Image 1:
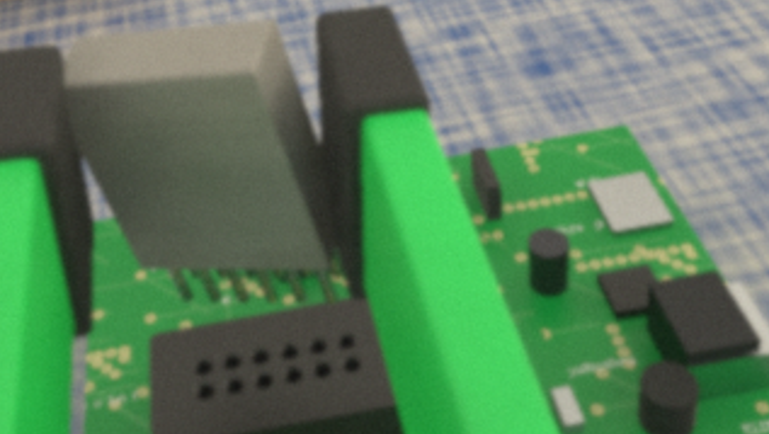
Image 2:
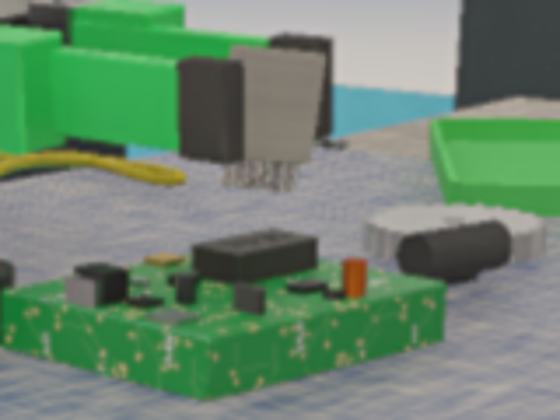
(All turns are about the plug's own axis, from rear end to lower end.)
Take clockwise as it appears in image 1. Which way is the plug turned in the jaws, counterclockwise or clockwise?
Clockwise

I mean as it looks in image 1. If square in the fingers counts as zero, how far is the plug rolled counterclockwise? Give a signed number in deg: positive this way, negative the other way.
-22

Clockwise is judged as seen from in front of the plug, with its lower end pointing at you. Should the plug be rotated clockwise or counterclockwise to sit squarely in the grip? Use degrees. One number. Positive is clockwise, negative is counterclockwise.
22

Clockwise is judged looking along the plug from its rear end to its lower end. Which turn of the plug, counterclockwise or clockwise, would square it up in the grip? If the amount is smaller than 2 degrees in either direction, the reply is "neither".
Counterclockwise
